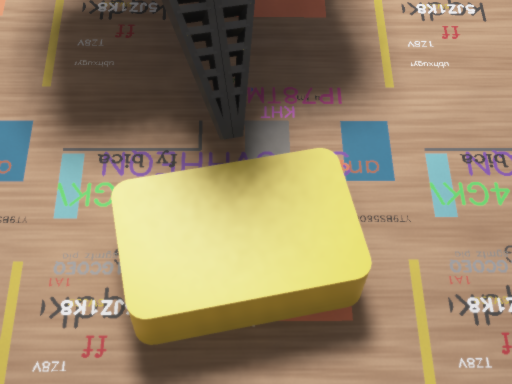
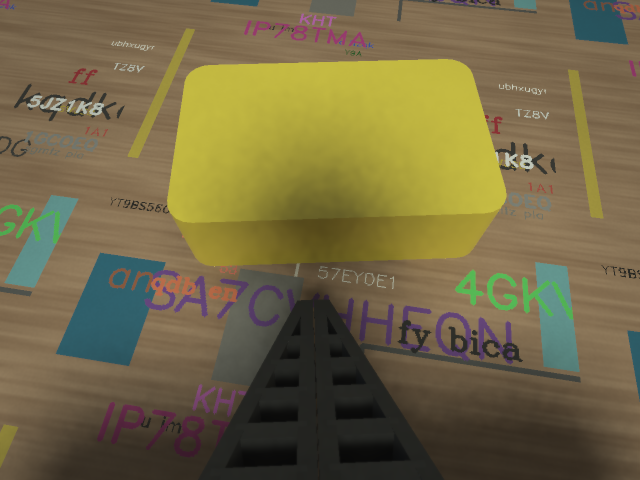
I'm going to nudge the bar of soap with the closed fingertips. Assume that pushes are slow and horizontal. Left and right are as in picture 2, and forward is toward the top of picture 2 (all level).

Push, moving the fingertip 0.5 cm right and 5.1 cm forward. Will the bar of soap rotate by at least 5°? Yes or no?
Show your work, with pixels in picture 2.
The push goes from (314, 326) to (330, 166).
In picture 2, it goes mostly up.
The center of mass is at (332, 160). Projected to the push's height, it's at (331, 167).
The push's line passes through the center of mass.
Pushing up, through the center of mass, slides it with almost no turn.
Answer: No

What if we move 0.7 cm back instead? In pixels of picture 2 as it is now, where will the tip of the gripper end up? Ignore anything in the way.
(313, 352)

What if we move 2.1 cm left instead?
(233, 326)

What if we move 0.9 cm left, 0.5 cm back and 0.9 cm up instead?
(273, 337)

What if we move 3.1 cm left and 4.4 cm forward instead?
(214, 184)
